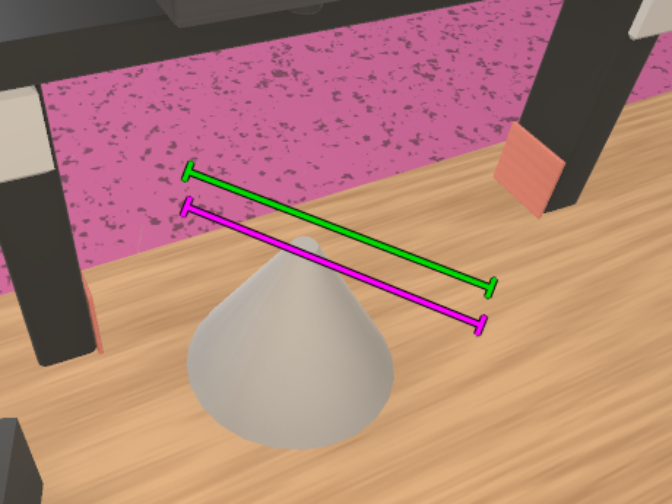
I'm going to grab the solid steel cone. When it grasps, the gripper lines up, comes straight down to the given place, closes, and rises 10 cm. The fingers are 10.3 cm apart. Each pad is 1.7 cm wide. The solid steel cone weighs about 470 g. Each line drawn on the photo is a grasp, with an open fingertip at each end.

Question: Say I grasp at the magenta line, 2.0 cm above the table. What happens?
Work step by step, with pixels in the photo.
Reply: Open fingertips: (186, 206) and (480, 325)
Way in: clear.
The fingers overlap it by 0.5 cm from their tips.
They only catch its edge, so the first finger pushes it aside.
Answer: A finger catches its edge, and pushes it aside.
